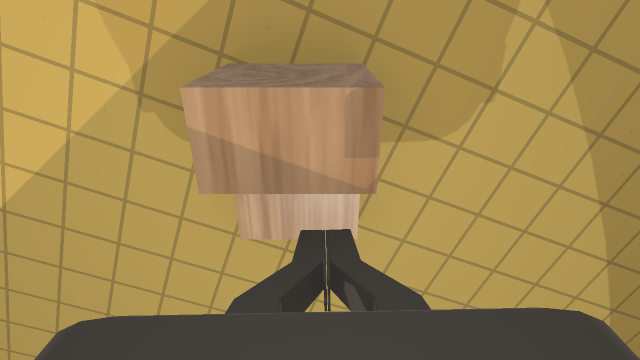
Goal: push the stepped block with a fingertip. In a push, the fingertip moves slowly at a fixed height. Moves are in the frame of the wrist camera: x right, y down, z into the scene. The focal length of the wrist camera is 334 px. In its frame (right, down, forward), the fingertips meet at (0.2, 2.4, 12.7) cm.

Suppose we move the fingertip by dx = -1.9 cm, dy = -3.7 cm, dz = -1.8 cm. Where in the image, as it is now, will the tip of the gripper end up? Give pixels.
(270, 141)

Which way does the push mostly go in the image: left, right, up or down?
up

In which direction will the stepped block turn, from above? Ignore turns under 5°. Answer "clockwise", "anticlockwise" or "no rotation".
no rotation

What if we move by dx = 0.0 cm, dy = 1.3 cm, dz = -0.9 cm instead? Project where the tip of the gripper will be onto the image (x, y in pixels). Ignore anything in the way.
(326, 285)

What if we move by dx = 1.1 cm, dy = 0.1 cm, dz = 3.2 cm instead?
(346, 232)

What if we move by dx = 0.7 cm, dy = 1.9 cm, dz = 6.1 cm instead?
(336, 257)

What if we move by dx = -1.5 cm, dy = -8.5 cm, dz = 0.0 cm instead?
(286, 22)
